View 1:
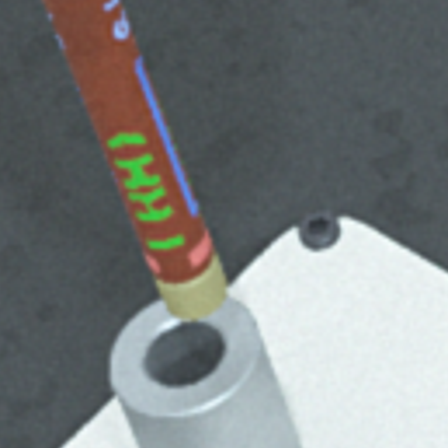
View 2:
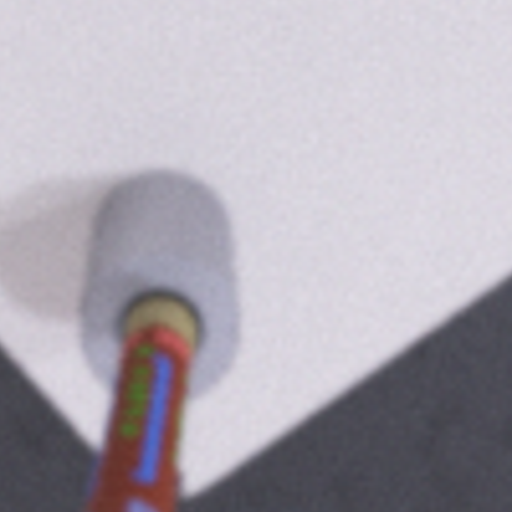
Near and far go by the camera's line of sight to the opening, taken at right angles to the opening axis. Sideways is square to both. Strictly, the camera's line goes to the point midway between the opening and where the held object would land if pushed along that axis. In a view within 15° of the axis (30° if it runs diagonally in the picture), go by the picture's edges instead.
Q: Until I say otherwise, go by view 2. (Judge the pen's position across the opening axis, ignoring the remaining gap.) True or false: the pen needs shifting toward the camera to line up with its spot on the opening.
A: False
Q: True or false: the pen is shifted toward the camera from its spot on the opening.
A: True
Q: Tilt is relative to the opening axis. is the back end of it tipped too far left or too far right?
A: left
